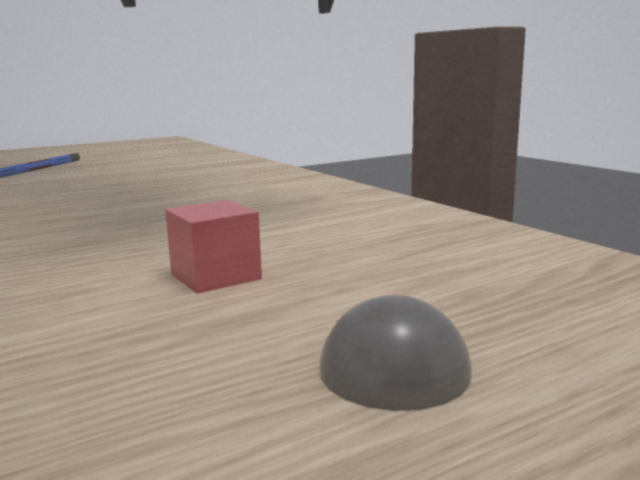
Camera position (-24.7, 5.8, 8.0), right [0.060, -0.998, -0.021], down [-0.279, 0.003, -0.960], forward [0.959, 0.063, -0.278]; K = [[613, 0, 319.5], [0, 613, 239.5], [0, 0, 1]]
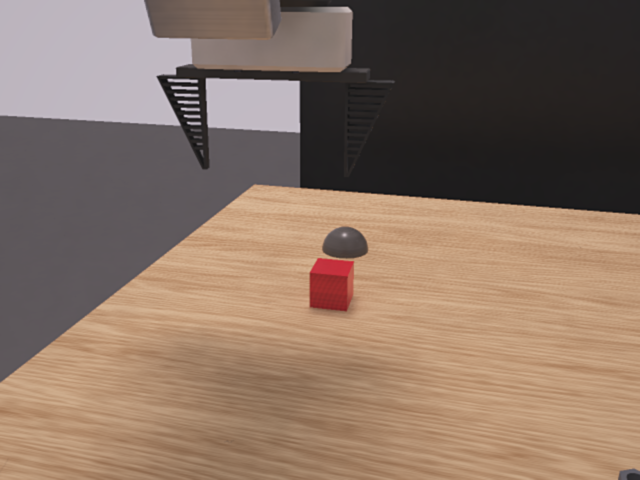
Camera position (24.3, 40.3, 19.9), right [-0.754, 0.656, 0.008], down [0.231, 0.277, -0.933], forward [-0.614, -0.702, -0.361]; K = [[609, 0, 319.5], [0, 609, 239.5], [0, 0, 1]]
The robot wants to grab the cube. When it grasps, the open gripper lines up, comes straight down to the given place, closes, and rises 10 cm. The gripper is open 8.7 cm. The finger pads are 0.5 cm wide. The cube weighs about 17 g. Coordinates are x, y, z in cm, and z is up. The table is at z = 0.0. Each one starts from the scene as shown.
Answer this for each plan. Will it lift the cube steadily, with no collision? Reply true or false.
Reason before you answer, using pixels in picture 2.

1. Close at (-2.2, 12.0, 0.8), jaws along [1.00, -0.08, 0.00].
Open fingertips: (286, 310) and (384, 278)
Their height above the table: 0.8 cm
Way in: clear.
The fingers overlap it by 1.8 cm from their tips.
They meet a corner or a slope.
That's too steep for friction to hold.
Answer: false

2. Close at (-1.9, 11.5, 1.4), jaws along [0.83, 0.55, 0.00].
Open fingertips: (312, 313) and (343, 261)
Their height above the table: 1.4 cm
Way in: clear.
The fingers overlap it by 1.3 cm from their tips.
Width at the pads: 2.7 cm
Once gripped, the pads press on it head-on.
Weight: about 17 g
Center of mass: (332, 284), 0.1 cm horizontally from the middle of where it's gripped
The pads can hold that.
Answer: true
